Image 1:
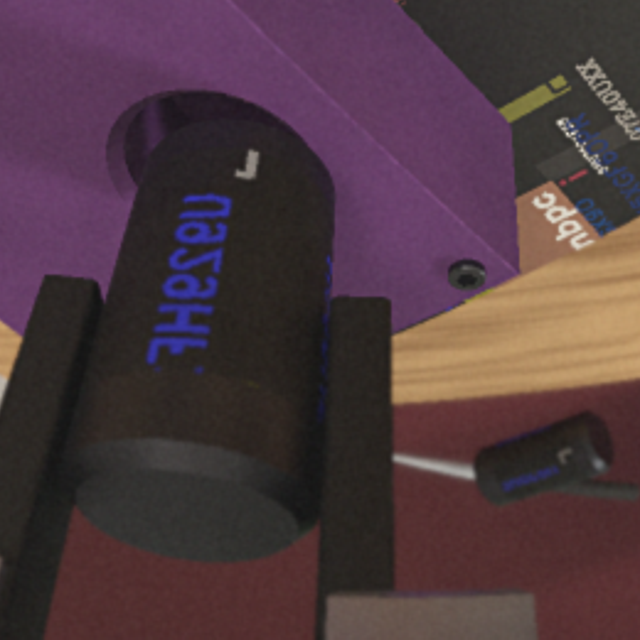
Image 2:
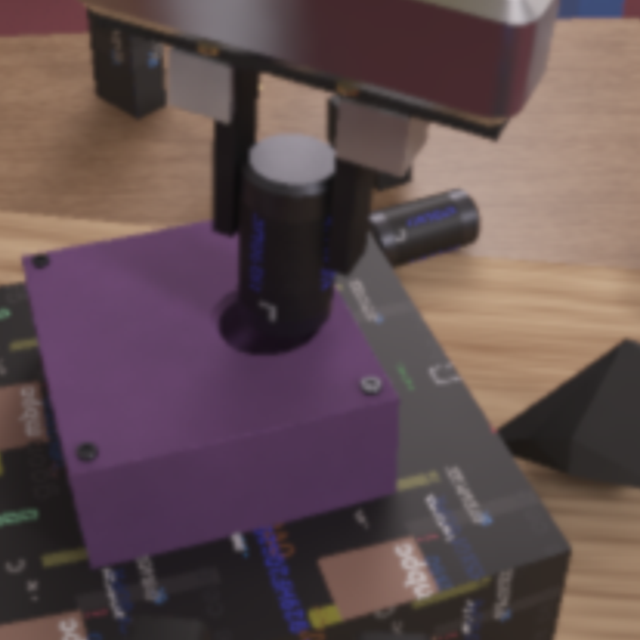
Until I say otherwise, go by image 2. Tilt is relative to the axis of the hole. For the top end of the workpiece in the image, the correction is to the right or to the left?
left
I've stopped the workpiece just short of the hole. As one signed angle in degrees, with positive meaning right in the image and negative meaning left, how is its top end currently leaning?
4°
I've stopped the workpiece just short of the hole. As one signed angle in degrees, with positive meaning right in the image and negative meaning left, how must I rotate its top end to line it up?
-4°
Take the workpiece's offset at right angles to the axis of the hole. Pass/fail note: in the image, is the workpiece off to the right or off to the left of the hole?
Off to the right
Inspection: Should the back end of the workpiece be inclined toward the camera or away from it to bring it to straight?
The back end should be inclined 2° away from the camera.
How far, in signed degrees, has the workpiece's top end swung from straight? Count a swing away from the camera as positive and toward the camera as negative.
-2°
